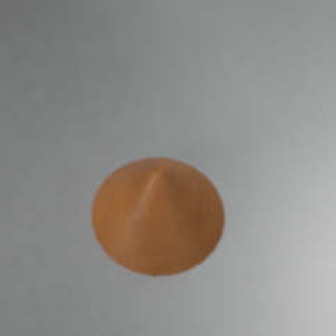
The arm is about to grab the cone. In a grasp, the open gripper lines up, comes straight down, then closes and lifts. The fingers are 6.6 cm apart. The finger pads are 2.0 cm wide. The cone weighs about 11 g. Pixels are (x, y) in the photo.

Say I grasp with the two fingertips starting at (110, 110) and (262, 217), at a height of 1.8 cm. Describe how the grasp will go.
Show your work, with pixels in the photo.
Way in: clear.
The fingers overlap it by 0.9 cm from their tips.
They meet a corner or a slope.
That's too steep for friction to hold.
Answer: It slips out of the fingers as they lift.
